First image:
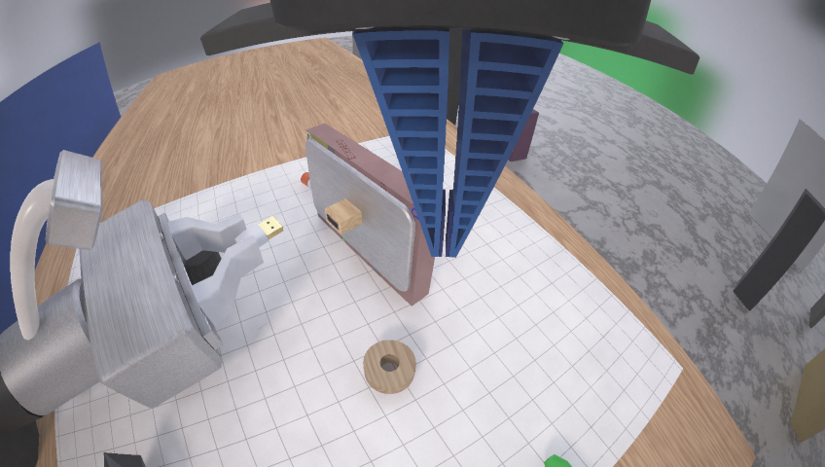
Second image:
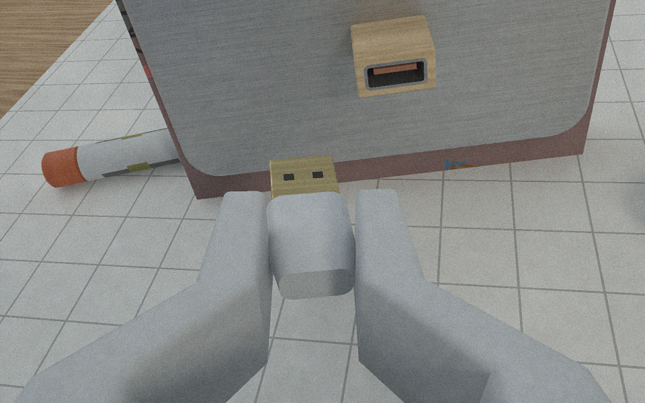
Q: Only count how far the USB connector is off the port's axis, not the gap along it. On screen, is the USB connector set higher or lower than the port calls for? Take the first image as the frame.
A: higher

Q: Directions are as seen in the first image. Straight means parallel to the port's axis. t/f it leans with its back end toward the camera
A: true

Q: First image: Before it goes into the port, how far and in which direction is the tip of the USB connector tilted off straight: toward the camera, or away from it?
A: 4° away from the camera

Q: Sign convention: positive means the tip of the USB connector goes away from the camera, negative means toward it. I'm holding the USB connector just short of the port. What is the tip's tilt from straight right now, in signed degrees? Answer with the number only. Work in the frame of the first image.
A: 4

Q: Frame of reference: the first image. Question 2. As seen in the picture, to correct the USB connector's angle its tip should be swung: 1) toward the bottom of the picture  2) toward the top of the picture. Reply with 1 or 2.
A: 1

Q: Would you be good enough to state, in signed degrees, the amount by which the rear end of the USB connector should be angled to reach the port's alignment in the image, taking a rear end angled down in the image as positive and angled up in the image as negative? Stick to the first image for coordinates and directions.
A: -4°

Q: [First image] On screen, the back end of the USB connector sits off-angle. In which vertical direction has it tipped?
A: Down

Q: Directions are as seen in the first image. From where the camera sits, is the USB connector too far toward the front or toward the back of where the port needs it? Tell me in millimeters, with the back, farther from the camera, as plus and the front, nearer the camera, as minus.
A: +15 mm

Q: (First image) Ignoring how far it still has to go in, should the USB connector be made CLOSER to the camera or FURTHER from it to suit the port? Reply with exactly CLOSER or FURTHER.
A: CLOSER

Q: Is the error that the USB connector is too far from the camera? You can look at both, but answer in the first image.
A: Yes
